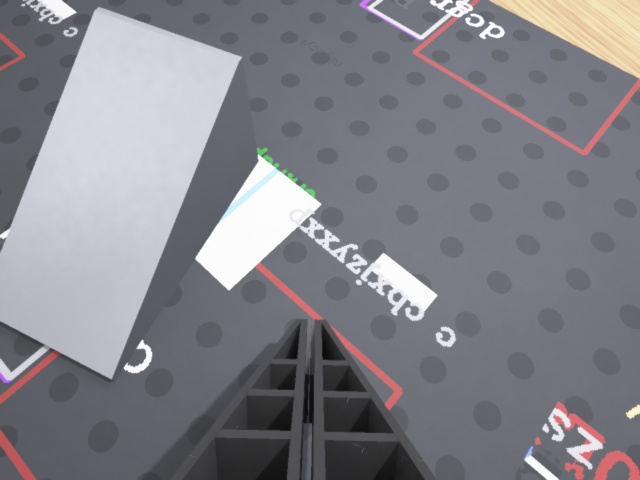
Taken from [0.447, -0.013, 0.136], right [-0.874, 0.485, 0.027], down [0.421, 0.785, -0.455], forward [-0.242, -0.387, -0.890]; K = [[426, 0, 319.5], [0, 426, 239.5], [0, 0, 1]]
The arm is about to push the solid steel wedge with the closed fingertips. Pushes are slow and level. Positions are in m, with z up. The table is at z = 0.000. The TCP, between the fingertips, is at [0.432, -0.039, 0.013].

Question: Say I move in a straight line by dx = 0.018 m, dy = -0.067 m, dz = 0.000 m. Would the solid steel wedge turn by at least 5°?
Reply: No.

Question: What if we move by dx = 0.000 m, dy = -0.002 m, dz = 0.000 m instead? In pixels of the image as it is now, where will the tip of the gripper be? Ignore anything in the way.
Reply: [307, 335]

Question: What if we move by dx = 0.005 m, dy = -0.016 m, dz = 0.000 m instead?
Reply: [269, 301]

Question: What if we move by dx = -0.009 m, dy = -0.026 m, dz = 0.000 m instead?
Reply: [296, 255]

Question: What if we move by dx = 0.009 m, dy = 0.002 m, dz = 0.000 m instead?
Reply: [284, 362]
